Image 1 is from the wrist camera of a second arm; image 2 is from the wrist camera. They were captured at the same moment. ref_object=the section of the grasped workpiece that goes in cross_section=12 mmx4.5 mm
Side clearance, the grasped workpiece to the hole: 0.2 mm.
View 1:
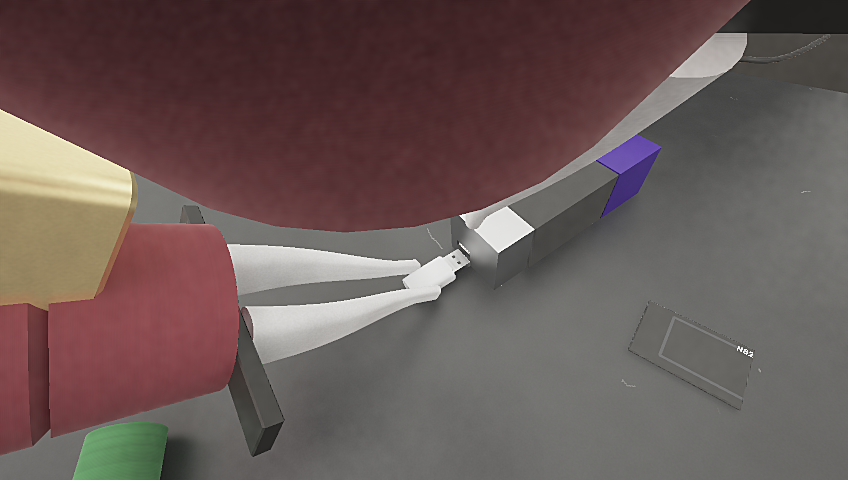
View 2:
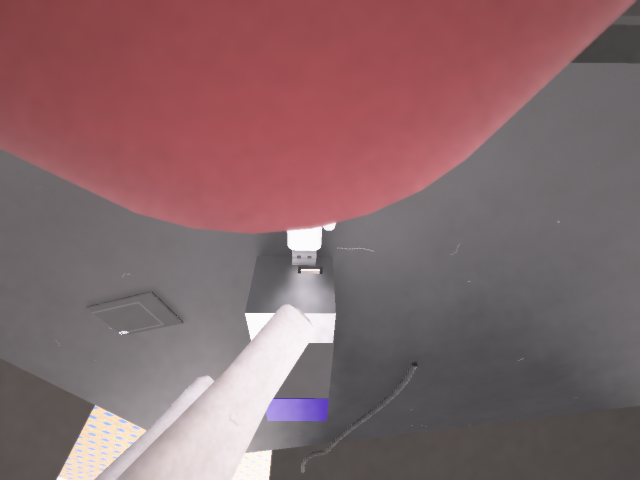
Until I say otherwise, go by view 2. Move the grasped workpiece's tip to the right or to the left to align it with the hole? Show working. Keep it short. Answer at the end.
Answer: Tip at [304, 262], hole at [310, 270]
Gap along the axis ≈ 1.7 mm
Pushed straight in, it lands at [304, 264]
Its miss has a component of 6.0 px to the left
Scale that way ≈ 1.97 px/mm
Offset = 6.0 / 1.97 = 3.0 mm
Final answer: Right
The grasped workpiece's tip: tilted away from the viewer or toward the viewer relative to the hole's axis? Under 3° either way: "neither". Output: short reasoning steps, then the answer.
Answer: If it were straight, the grasped workpiece would be seen about 45° from end-on
It's seen about 46° from end-on
Its rear end leans 46 - 45 = 1° away from the viewer, so its tip points toward the viewer
Final answer: neither
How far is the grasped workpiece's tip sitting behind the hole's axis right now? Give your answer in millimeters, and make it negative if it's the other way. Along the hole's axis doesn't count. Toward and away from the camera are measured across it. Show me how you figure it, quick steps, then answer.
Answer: View 2: tip at [304, 262], hole at [310, 270]
View 1: tip at [464, 257], hole at [463, 248]
Let g be the gap along the axis, d the offset away from view 2's camera, and s the offset to the right in view 2
s ≈ -3.0 mm
In view 2 it looks 3.9 mm out along the axis: 0.69 g + 0.72 d + 0.01 s = 3.9
In view 1 it looks 2.1 mm out along the axis: 0.93 g + 0.31 d + 0.19 s = 2.1
Solving: g = 1.5 mm, d = 4.0 mm
Final answer: 4.0
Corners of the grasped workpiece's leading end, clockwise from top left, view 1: [458, 248], [470, 261], [470, 265], [458, 252]
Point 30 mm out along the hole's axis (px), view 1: [420, 274]
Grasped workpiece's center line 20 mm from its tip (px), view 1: [436, 274]
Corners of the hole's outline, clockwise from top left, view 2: [298, 266], [322, 266], [322, 273], [297, 273]
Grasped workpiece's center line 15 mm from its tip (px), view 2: [304, 239]
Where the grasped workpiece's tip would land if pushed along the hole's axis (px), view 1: [466, 255]
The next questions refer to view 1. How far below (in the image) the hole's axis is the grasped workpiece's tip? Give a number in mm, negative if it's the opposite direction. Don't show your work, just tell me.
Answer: 4.6
